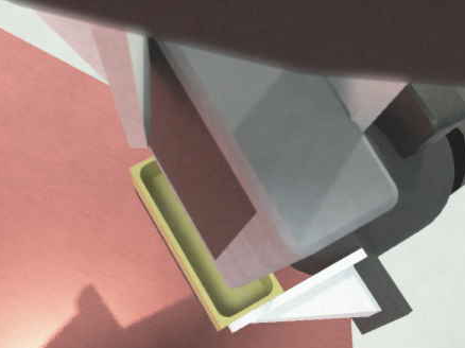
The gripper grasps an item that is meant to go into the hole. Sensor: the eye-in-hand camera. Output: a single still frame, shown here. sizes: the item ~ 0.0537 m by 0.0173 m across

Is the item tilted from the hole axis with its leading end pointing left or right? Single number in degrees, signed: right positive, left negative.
-2
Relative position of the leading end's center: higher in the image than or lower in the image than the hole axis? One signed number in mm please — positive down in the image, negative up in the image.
-4
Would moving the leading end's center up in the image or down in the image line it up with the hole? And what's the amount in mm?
4 mm down
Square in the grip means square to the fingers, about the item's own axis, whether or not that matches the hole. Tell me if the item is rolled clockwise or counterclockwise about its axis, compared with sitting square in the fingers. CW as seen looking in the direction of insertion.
Counterclockwise
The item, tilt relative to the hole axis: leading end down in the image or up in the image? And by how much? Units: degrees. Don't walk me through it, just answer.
4° up
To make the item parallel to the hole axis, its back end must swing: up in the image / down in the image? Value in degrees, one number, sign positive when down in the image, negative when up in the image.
-4
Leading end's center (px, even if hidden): [207, 186]
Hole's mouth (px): [204, 228]
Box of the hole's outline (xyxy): [135, 142, 277, 321]
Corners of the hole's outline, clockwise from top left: [135, 170], [187, 142], [277, 290], [223, 321]
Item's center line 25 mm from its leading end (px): [217, 157]
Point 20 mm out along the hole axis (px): [208, 211]
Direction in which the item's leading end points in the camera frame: [-0.05, 0.17, 0.98]
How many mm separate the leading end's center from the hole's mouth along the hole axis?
Can't tell exactly from nearly end-on: probably 19 to 37 mm. A side view would settle it.
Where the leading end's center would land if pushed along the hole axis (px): [202, 217]
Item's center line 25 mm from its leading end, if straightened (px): [213, 149]
